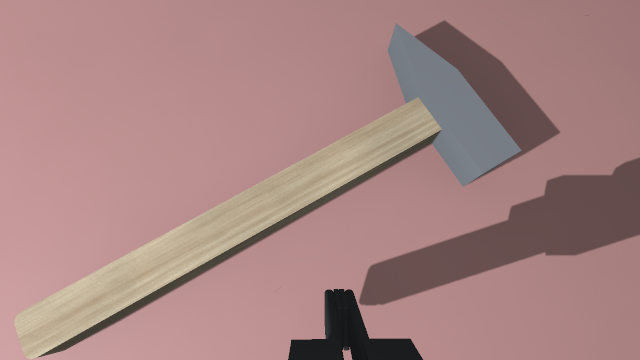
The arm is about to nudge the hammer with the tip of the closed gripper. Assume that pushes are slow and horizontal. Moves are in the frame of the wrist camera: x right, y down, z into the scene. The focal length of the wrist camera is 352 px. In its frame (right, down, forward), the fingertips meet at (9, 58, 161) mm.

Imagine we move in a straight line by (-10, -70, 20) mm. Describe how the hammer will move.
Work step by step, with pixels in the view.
The push goes from (338, 306) to (317, 157).
In the view, it goes mostly up.
The center of mass is at (423, 126).
The push's line passes left of the center of mass.
Pushing up, left of the center of mass, turns it clockwise.
Answer: It slides, and turns clockwise by about 20° (seen from above).

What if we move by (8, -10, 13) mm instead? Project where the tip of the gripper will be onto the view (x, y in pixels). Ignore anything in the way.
(352, 277)

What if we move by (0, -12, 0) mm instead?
(338, 279)

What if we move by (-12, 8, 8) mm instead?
(313, 316)
